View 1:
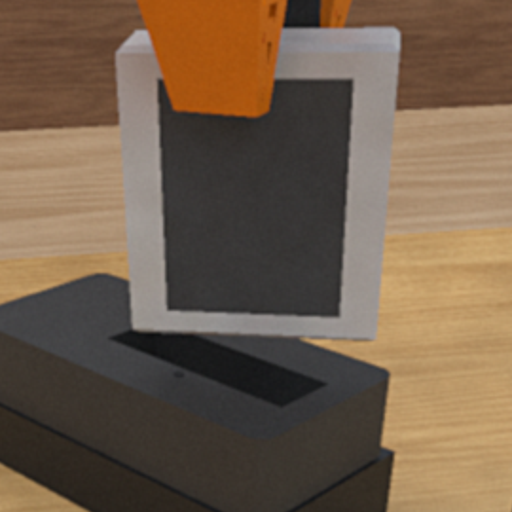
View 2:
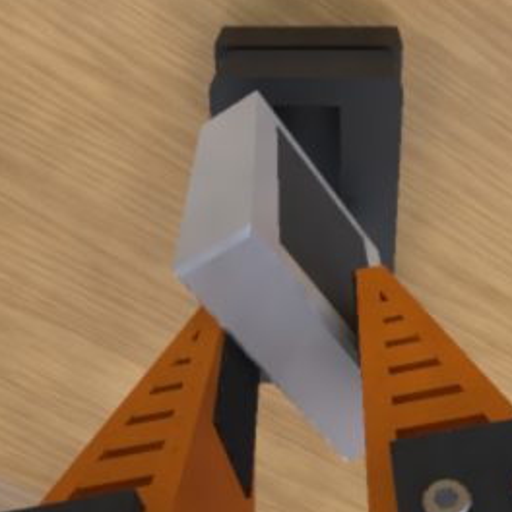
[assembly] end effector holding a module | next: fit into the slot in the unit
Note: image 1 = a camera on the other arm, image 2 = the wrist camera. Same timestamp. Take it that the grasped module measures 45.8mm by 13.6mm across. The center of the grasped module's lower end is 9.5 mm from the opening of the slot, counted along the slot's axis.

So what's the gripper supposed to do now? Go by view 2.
Swing the module's back end 4.4 degrees to the left, pivoting on its leading end. Turn it 33.2 degrees clockwise, as seen from its back end. Shift the module 3.3 mm to the right and 8.1 mm away from the viewer. Then guide it straight in.
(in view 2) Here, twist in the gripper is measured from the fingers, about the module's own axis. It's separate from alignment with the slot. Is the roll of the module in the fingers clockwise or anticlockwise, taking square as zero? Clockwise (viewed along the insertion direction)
Anticlockwise
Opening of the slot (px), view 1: (213, 360)
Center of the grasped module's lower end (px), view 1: (256, 323)
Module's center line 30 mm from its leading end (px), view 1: (257, 167)
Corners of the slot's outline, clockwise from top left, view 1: (106, 338), (155, 320), (329, 383), (281, 407)
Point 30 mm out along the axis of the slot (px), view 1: (218, 211)
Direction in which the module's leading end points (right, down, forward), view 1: [0.05, 0.82, 0.58]
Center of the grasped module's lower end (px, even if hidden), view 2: (293, 188)
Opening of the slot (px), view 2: (307, 199)
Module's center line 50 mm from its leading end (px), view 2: (302, 350)
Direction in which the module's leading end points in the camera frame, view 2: [-0.04, -0.41, 0.91]
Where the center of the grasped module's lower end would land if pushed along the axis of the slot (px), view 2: (295, 167)
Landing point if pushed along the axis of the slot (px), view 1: (253, 368)
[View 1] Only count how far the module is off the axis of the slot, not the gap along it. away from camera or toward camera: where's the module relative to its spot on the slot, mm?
toward camera, 3.3 mm
